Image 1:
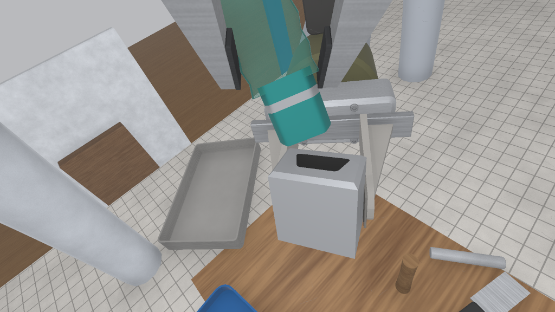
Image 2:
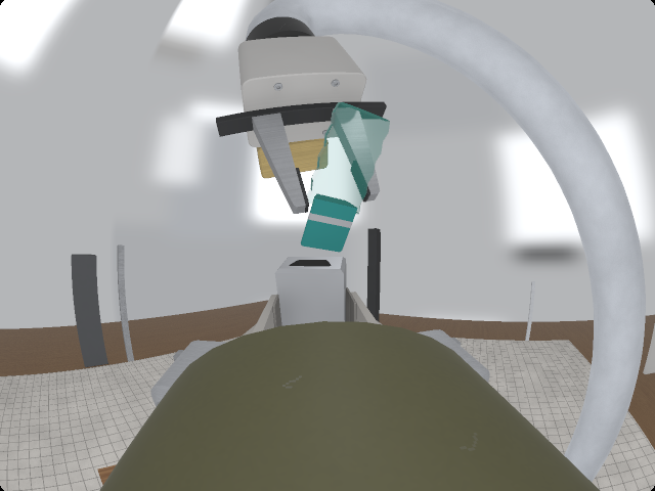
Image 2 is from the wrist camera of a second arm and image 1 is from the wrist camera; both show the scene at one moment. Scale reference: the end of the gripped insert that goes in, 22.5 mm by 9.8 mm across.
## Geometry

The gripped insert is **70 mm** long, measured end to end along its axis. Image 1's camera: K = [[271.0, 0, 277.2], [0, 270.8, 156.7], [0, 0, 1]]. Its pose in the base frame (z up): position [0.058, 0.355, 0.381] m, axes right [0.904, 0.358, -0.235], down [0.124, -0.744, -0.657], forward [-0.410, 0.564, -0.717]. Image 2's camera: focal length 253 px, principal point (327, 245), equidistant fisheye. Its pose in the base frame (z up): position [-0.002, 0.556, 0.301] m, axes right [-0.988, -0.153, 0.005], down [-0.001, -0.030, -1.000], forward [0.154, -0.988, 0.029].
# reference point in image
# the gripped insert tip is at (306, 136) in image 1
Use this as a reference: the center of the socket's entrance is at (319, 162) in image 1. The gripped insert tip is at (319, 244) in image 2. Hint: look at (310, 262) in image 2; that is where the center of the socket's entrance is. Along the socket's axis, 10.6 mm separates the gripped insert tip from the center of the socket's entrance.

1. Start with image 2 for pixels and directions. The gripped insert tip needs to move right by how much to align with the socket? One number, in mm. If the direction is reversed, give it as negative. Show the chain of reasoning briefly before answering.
Leading end at (319, 244), socket at (310, 262)
Gap along the axis ≈ 10.6 mm
Pushed straight in, it lands at (320, 263)
Its miss has a component of 9.7 px right
Scale that way ≈ 1.86 px/mm
Offset = 9.7 / 1.86 = 5.2 mm
Final answer: -5.2

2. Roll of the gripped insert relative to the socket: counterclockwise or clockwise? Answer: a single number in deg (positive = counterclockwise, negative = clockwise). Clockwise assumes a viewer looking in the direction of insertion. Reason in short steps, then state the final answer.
Across its leading end, its midline runs from (300, 241) to (337, 247)
Matched to the socket, that would run from (300, 238) to (338, 251)
So it's rolled about 22° counterclockwise
Final answer: 22

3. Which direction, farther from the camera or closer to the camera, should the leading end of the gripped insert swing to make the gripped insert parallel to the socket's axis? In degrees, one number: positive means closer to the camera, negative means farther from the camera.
10

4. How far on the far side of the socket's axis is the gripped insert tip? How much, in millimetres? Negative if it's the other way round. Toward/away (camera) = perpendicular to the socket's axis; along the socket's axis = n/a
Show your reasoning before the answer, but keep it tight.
Image 2: leading end at (319, 244), socket at (310, 262)
Image 1: leading end at (306, 136), socket at (319, 162)
Let g be the gap along the axis, d the offset away from image 2's camera, and s the offset to the right in image 2
s ≈ 5.2 mm
In image 2 it looks 9.1 mm out along the axis: 0.94 g + 0.34 d - 0.01 s = 9.1
In image 1 it looks 10.5 mm out along the axis: 0.84 g - 0.53 d + 0.06 s = 10.5
Solving: g = 10.6 mm, d = -2.4 mm
Final answer: -2.4
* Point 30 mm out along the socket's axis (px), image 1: (316, 91)
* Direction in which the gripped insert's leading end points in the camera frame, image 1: [0.39, 0.89, 0.25]
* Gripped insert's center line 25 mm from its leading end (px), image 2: (334, 200)
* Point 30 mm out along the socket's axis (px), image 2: (307, 207)
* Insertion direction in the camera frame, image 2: [0.04, 0.96, 0.27]
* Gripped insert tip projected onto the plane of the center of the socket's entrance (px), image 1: (307, 159)

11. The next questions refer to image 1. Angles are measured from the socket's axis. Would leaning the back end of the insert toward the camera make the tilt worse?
No

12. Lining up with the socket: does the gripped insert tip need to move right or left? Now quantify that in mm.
4.9 mm right

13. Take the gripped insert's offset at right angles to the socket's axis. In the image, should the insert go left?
No
